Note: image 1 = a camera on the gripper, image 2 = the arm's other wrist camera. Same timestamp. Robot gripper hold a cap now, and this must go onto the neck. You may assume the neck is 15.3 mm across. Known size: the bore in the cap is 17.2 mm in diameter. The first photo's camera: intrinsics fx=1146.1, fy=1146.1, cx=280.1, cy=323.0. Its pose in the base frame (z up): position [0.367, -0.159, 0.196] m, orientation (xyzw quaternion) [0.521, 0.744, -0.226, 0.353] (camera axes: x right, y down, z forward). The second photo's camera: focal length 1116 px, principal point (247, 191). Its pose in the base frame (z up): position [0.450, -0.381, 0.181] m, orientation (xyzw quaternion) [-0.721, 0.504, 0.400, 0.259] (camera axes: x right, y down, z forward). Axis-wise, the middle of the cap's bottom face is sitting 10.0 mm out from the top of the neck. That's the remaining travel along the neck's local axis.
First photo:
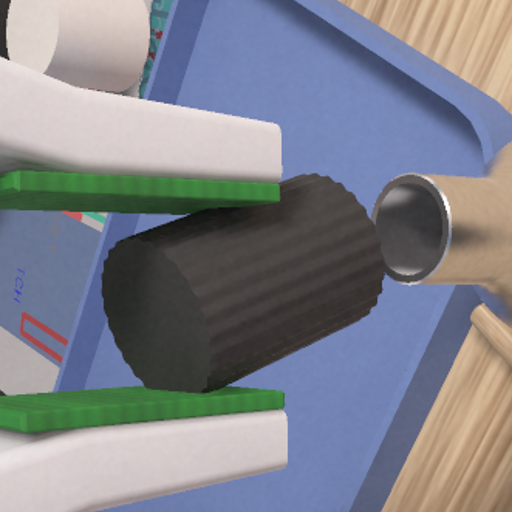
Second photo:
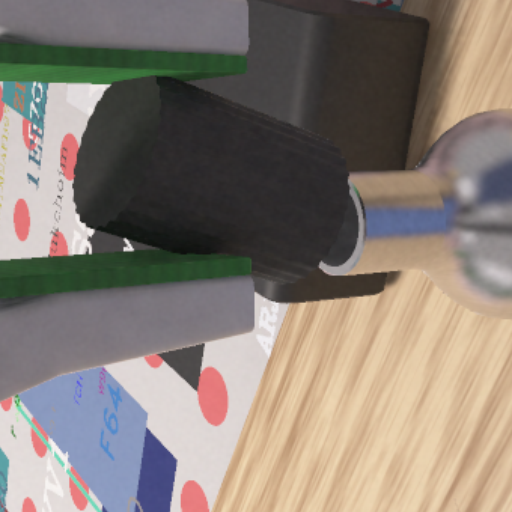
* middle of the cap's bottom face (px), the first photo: (325, 249)
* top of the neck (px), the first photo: (407, 229)
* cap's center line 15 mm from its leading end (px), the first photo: (243, 284)
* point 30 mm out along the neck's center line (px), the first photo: (234, 223)
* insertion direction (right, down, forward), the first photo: [0.76, -0.03, 0.65]
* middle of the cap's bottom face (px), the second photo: (298, 209)
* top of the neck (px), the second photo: (332, 224)
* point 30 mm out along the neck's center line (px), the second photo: (151, 234)
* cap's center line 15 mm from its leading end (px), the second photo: (209, 178)
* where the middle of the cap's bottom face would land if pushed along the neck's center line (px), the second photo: (355, 206)
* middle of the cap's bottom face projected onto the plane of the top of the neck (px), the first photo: (378, 250)
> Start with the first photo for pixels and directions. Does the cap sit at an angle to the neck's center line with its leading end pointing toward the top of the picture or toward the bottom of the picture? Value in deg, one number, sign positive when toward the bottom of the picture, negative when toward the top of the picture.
-18
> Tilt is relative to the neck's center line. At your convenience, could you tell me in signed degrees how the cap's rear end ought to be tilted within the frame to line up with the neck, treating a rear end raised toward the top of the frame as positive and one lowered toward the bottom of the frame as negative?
+18°
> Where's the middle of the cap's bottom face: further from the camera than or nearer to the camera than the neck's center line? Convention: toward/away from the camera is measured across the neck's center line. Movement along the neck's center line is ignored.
further
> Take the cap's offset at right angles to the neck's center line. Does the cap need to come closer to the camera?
Yes.
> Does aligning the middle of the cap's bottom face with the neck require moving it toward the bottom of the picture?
no
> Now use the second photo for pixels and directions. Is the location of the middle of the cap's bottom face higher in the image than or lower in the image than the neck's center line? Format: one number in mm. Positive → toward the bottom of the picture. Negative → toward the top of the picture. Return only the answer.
-2.3
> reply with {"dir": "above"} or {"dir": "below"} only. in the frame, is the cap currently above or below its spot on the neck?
{"dir": "above"}
